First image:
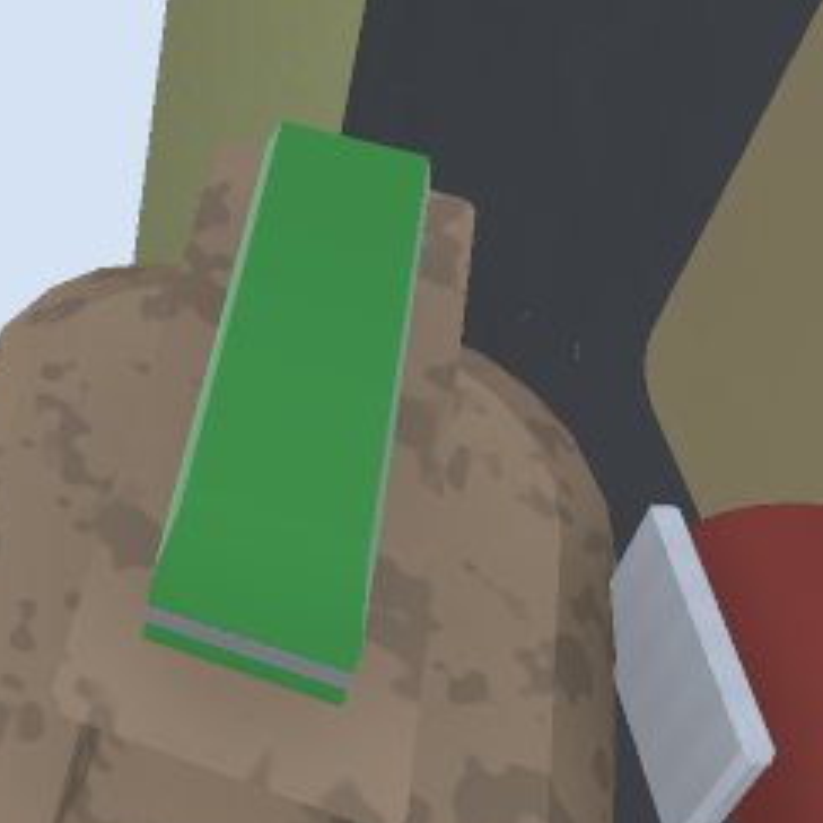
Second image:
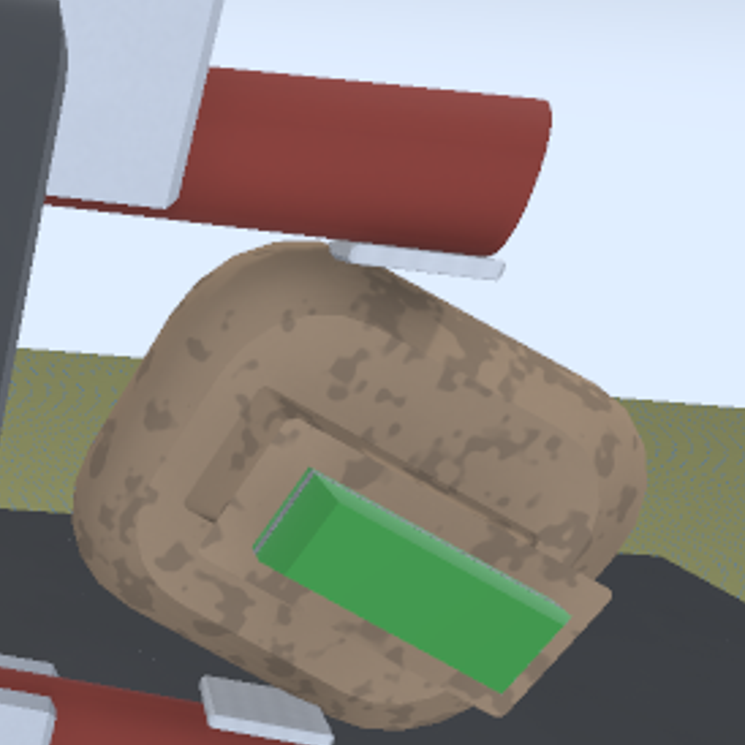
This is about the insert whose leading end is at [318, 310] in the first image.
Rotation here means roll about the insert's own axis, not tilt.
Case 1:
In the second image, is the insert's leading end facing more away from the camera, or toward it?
toward
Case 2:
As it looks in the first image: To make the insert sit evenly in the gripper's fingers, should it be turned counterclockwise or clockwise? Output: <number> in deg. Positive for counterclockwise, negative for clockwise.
19.4
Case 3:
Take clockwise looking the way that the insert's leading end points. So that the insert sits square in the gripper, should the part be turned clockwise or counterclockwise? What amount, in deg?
19.4° clockwise
